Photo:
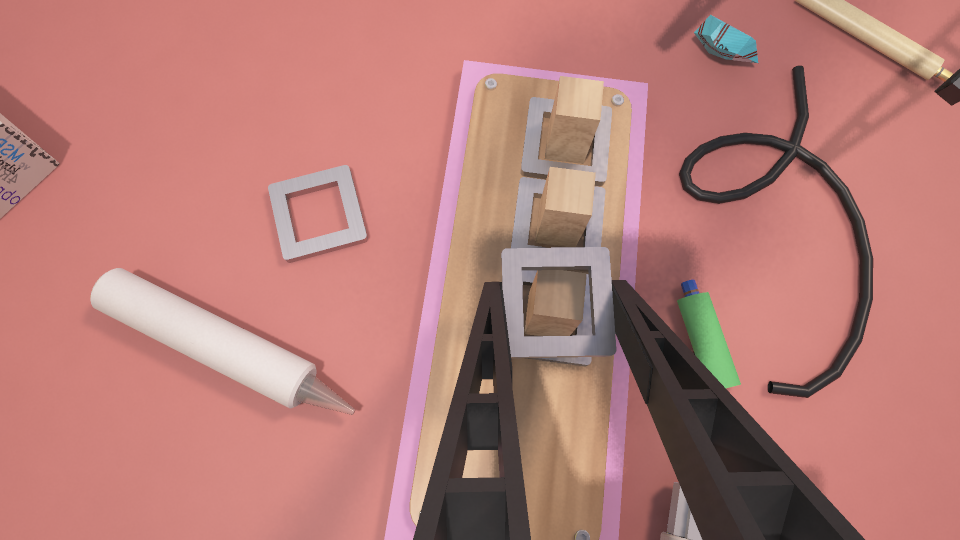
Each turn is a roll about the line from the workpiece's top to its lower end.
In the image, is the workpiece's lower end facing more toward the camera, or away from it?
away
